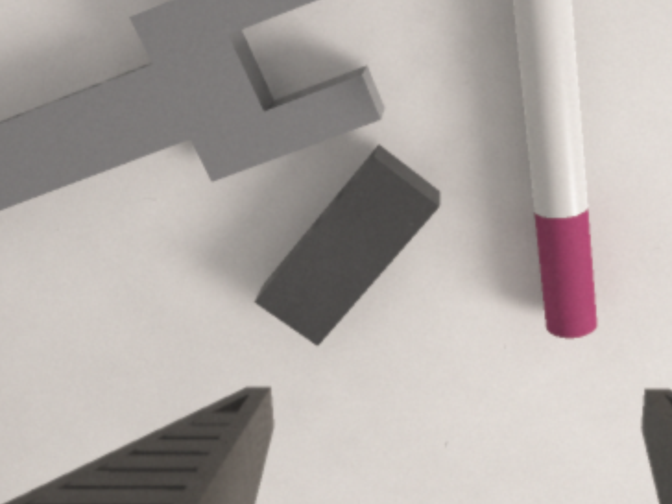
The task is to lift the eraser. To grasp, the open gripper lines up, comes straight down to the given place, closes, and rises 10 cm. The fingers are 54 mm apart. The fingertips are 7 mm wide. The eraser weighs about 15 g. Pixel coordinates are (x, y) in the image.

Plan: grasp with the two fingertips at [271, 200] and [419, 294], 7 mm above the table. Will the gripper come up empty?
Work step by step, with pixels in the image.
Way in: clear.
The fingers overlap it by 6 mm from their tips.
Width at the pads: 24 mm
Once gripped, the pads press on it head-on.
Weight: about 15 g
Center of mass: [347, 246], 0 mm horizontally from the middle of where it's gripped
The pads can hold that.
Answer: No
